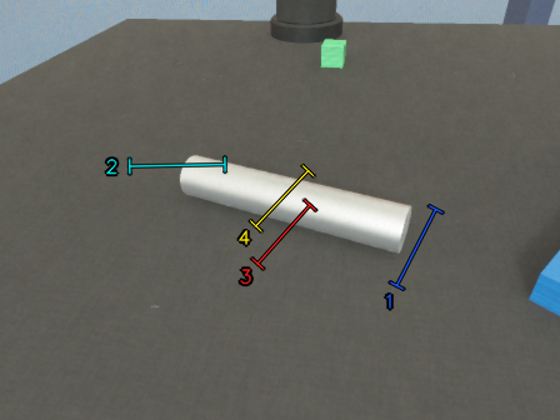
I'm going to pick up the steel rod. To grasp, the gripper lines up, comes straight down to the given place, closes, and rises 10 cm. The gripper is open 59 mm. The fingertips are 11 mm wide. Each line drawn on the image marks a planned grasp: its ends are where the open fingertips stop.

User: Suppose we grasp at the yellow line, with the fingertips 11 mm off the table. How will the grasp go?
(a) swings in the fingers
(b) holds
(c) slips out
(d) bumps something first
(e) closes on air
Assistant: b
